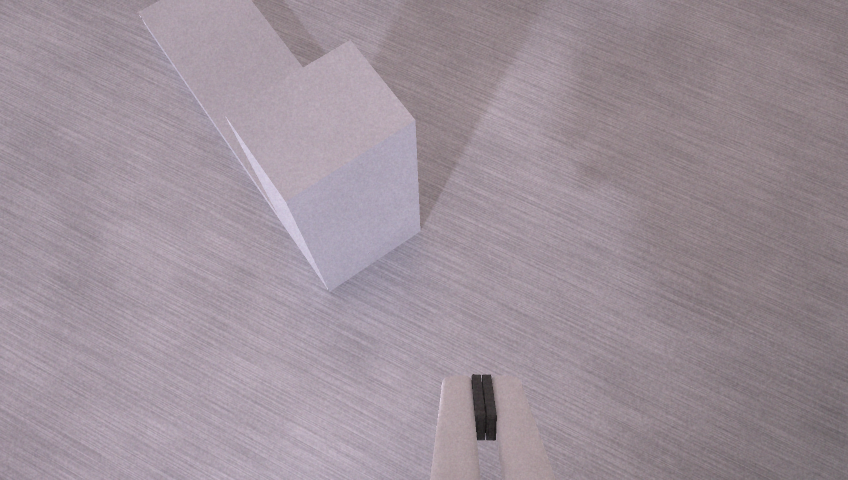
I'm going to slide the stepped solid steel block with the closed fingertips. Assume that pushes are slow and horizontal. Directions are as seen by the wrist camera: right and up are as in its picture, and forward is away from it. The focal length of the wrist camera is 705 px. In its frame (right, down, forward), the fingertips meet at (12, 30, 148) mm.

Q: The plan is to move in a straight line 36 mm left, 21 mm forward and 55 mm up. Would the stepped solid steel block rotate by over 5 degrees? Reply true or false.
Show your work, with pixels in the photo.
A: The push goes from (480, 385) to (323, 139).
In the photo, it goes mostly up.
The center of mass is at (305, 146). Projected to the push's height, it's at (278, 68).
The push's line passes through the center of mass.
Pushing up, through the center of mass, slides it with almost no turn.
Answer: false

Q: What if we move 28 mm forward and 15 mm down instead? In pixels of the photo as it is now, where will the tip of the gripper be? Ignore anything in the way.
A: (471, 423)

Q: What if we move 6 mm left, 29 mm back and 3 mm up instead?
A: (461, 399)
